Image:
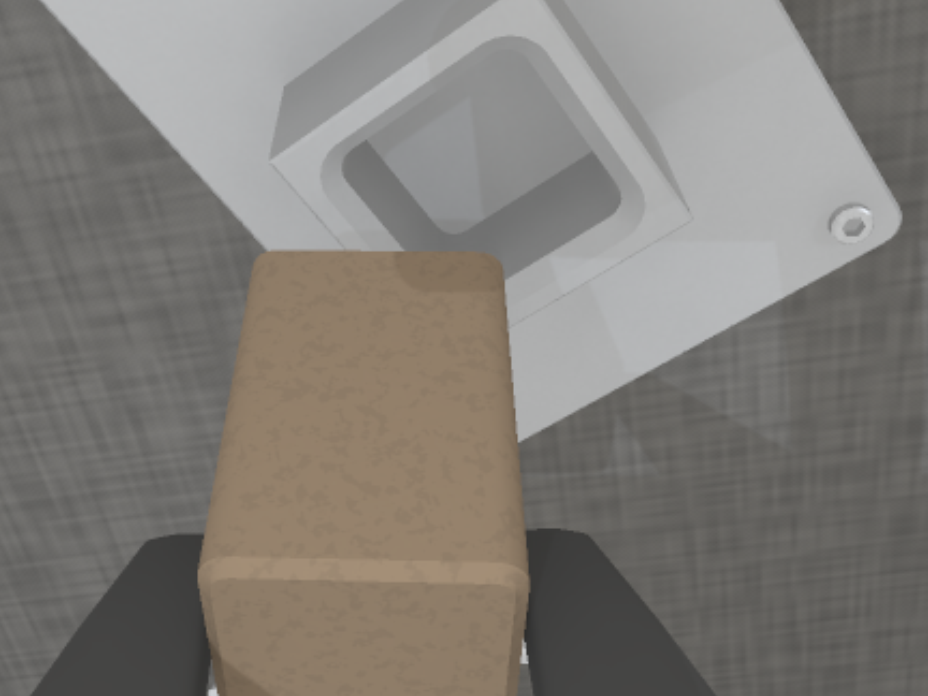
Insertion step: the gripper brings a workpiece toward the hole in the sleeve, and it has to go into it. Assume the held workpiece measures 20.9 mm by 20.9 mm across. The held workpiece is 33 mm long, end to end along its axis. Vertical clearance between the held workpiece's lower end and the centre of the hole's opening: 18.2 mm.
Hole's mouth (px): (483, 193)
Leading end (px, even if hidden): (378, 338)
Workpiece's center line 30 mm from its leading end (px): (366, 627)
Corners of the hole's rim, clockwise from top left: (330, 172), (515, 46), (634, 213), (455, 320)
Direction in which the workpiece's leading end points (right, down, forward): [0.04, -0.64, 0.77]
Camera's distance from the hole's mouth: 11.8 cm
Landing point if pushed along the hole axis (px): (380, 239)
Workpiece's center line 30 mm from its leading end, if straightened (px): (373, 589)
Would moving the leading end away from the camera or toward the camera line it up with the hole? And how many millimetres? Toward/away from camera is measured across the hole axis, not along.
Toward, 4.5 mm
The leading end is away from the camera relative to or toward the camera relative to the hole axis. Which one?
Away
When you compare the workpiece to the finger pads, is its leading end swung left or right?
Right
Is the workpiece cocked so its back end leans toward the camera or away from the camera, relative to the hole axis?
Away
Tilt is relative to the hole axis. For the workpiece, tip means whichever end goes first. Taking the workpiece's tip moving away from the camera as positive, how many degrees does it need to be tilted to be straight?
8°
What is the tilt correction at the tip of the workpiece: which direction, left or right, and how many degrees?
Left, 2°
